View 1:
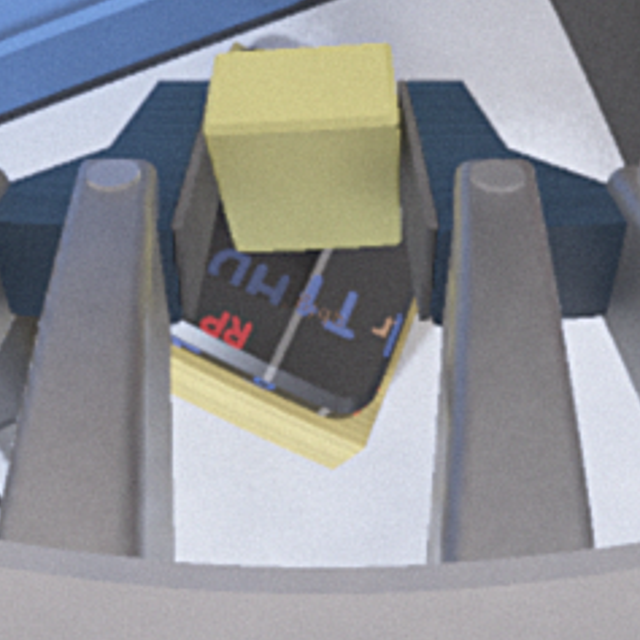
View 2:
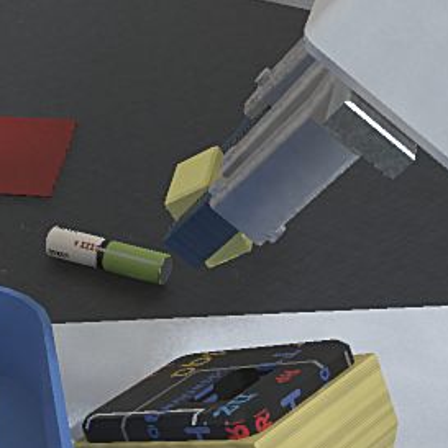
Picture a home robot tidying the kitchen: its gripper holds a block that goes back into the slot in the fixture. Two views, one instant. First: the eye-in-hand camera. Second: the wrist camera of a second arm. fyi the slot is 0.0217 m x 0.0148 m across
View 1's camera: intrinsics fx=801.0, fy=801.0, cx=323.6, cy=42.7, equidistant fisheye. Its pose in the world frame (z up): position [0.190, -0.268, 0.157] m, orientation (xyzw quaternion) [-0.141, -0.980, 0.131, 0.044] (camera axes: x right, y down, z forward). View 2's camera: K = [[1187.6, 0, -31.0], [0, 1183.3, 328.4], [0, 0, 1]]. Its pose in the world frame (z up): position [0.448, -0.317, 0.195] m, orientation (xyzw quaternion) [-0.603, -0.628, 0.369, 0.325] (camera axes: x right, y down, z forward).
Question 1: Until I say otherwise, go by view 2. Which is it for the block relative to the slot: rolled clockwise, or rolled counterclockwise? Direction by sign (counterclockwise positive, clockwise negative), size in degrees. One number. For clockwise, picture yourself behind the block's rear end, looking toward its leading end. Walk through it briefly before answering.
Across its leading end, its midline runs from [216, 247] to [254, 231]
Matched to the slot, that would run from [219, 242] to [252, 236]
So it's rolled about 21° counterclockwise
Answer: 21

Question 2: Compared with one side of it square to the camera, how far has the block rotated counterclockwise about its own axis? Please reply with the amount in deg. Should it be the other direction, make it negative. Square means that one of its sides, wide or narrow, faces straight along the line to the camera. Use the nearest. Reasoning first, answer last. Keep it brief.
Across its leading end, its midline runs from [216, 247] to [254, 231]
Square to the camera, that would run from [217, 251] to [254, 227]
So it's rolled about 23° clockwise
Answer: -23

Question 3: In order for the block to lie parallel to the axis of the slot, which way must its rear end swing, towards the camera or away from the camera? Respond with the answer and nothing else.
Away

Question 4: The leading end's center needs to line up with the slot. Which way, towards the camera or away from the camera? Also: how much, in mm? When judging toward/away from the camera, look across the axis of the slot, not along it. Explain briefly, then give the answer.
View 2: leading end at [235, 239], slot at [232, 384]
View 1: leading end at [318, 210], slot at [249, 246]
Let g be the gap along the axis, d the offset away from view 2's camera, and s the offset to the right in view 2
s ≈ 12.2 mm
In view 2 it looks 33.3 mm out along the axis: 0.96 g + 0.27 d - 0.01 s = 33.3
In view 1 it looks 6.0 mm across the axis (right is positive): 0.81 d + 0.59 s = 6.0
Solving: g = 35.2 mm, d = -1.5 mm
Answer: Away, 1.5 mm

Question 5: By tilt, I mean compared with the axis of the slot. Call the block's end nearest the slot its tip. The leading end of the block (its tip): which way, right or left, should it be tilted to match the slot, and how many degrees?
Left, 14°
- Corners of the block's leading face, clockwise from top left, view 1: [248, 180], [389, 172], [394, 242], [242, 250]
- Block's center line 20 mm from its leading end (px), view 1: [301, 90]
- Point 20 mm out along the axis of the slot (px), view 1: [274, 185]
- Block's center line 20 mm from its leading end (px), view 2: [192, 176]
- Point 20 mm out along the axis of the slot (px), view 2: [207, 311]
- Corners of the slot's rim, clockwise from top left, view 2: [184, 402], [235, 368], [280, 365], [229, 400]
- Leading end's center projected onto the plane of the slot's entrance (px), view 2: [280, 370]
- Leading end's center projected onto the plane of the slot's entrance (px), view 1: [263, 316]

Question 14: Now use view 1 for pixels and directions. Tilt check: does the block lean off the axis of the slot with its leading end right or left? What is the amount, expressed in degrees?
Right, 20°
